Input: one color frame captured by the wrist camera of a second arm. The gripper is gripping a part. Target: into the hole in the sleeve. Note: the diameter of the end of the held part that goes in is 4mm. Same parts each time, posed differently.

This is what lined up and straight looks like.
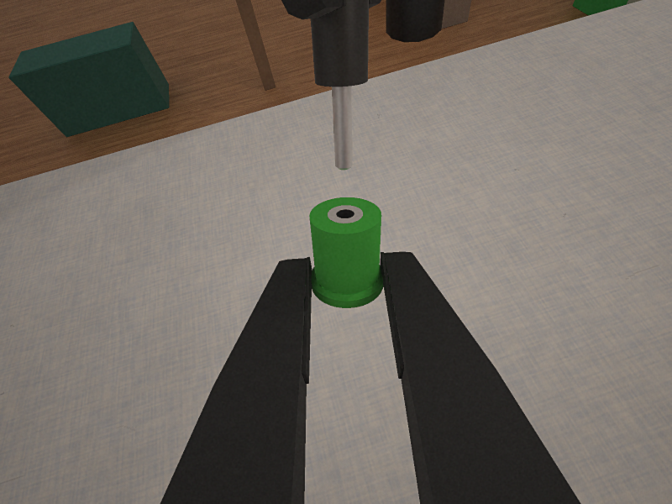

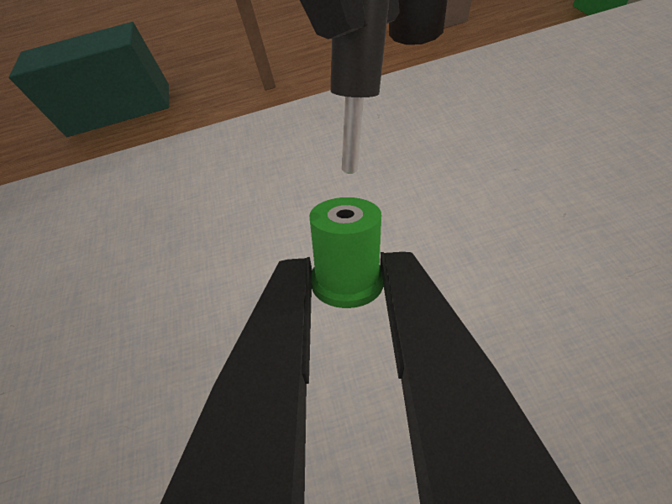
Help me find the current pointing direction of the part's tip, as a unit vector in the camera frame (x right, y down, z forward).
[-0.04, 0.81, 0.59]

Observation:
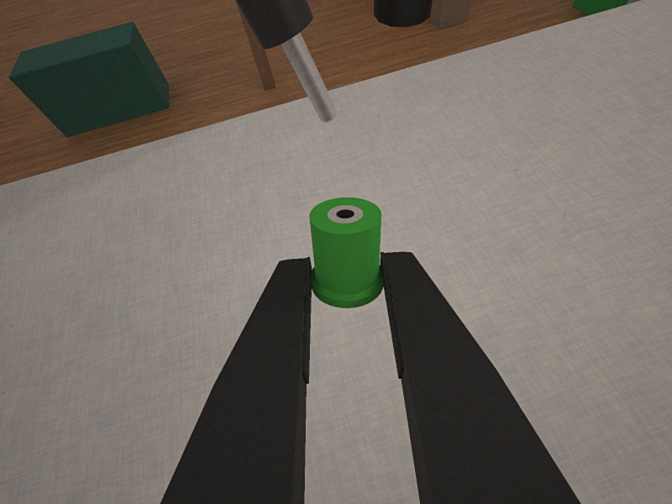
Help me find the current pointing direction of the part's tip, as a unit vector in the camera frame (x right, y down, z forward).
[0.41, 0.57, 0.71]

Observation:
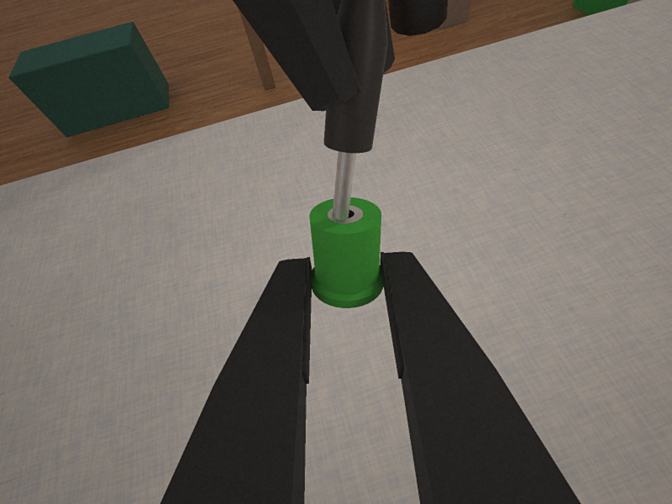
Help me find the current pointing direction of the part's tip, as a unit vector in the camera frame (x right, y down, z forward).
[-0.09, 0.82, 0.57]

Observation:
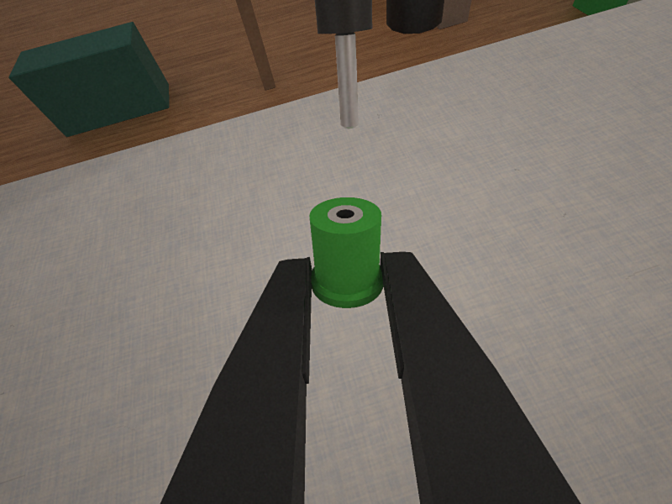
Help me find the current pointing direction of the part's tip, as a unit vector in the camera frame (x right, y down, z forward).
[0.08, 0.80, 0.59]

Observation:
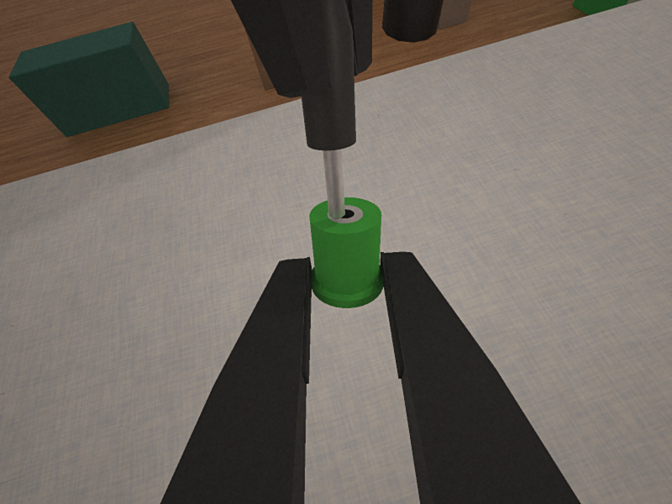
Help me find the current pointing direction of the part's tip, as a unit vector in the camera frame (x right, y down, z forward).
[0.07, 0.81, 0.59]

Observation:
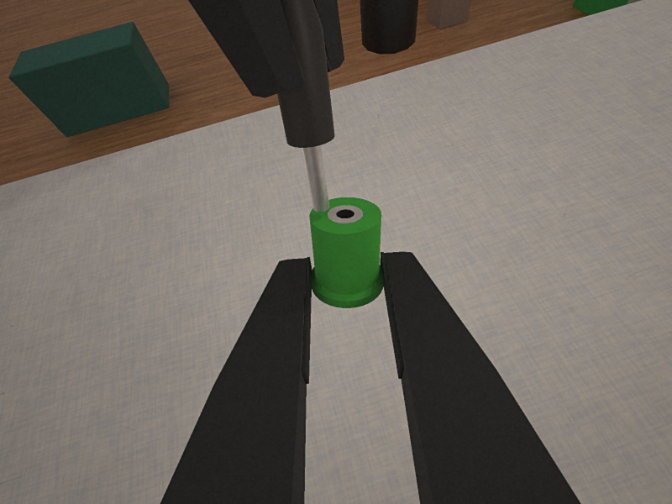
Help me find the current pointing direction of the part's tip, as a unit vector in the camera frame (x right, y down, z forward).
[0.11, 0.78, 0.62]
